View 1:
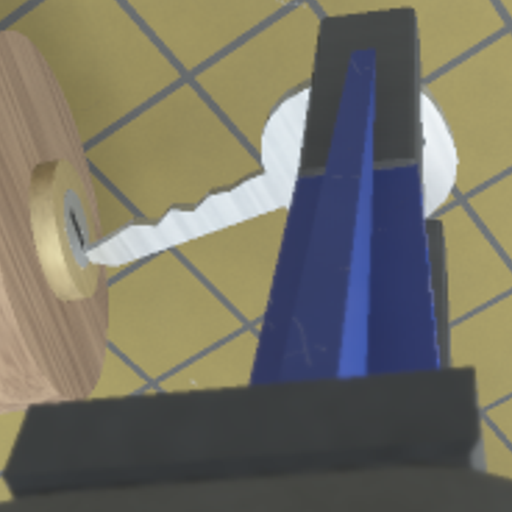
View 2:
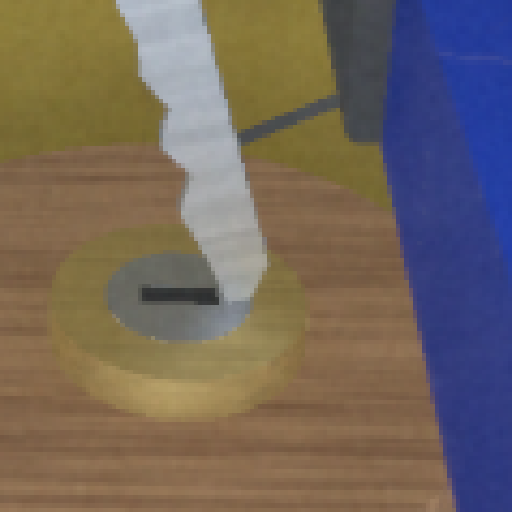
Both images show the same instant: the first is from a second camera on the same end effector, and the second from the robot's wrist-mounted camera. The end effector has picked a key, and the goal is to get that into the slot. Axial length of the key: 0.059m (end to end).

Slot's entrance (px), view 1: [77, 228]
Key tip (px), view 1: [89, 253]
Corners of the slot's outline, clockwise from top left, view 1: [71, 206], [84, 241], [82, 250], [69, 214]
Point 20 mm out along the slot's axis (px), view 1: [205, 206]
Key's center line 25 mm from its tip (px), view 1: [231, 202]
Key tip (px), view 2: [237, 292]
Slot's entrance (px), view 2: [178, 296]
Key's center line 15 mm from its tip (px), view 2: [197, 145]
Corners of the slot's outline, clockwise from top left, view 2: [138, 286], [217, 288], [219, 305], [139, 303]
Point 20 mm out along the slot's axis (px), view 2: [187, 75]
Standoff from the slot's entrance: 0.5 mm
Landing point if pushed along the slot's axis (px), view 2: [237, 298]
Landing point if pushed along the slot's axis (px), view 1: [86, 254]
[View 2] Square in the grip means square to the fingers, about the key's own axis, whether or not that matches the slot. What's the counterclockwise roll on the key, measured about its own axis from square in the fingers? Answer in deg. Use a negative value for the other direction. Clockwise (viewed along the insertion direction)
1
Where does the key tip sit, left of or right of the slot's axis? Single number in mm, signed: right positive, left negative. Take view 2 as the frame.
4.9
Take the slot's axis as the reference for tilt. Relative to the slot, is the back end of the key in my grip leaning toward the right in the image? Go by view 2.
No
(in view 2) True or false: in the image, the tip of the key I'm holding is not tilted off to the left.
True
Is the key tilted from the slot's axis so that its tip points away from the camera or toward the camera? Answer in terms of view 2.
Away
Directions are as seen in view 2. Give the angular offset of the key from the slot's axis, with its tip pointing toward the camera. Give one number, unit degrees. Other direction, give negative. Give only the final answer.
-8
